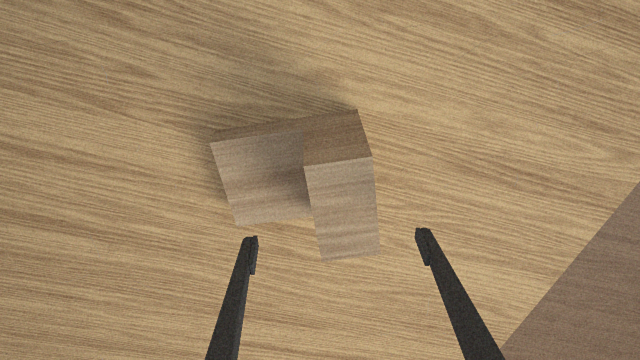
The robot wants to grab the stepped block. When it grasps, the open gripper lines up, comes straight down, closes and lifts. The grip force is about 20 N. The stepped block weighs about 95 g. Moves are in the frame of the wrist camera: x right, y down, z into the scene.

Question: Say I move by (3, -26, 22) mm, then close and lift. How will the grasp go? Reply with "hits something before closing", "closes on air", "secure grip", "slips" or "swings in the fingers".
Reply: secure grip

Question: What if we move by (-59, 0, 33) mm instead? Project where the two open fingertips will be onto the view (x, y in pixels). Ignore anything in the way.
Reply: (160, 231) and (294, 224)

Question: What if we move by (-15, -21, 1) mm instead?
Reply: (227, 196) and (383, 188)

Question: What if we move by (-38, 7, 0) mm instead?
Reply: (178, 256) and (335, 248)

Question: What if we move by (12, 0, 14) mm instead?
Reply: (286, 236) and (431, 228)

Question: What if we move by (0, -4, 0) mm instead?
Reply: (258, 230) and (414, 223)

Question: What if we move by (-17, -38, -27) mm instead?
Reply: (204, 156) and (388, 148)

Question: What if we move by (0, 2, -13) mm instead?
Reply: (253, 249) and (421, 241)

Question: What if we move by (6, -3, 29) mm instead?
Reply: (277, 225) and (412, 219)
